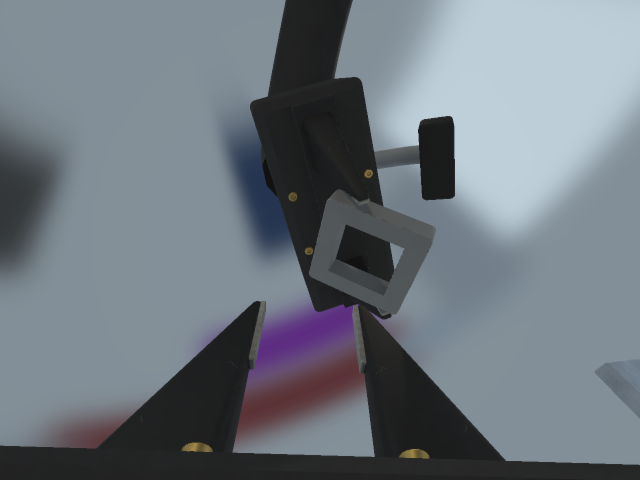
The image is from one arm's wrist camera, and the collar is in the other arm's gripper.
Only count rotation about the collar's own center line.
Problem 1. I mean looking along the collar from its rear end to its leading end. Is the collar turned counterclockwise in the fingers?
Yes
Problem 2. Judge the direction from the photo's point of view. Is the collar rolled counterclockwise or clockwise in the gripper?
Clockwise
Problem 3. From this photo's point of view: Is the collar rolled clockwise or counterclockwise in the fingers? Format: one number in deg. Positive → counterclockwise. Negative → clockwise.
-27
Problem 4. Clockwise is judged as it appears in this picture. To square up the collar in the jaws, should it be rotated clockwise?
No
